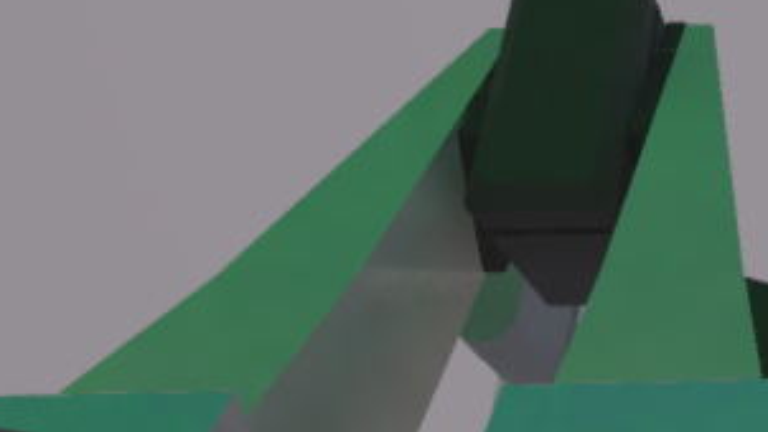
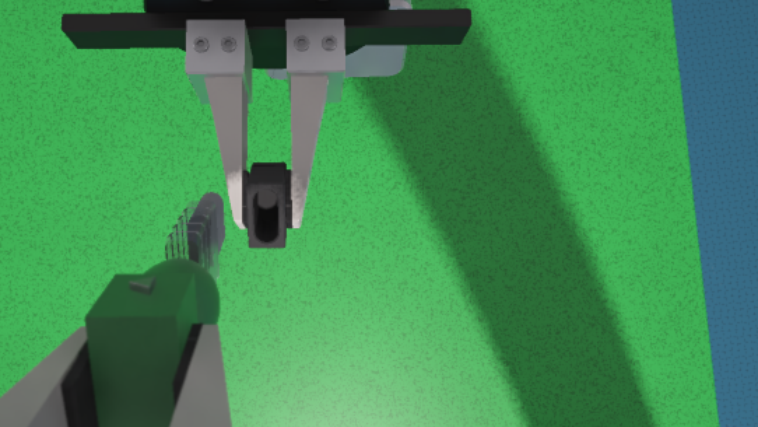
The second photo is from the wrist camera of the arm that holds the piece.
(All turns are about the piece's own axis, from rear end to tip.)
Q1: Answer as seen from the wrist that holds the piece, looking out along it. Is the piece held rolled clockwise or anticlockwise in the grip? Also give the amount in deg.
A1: 0°
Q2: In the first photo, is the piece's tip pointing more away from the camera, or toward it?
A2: Toward
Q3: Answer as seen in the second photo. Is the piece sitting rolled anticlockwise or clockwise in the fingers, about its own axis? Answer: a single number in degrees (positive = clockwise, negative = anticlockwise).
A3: 0
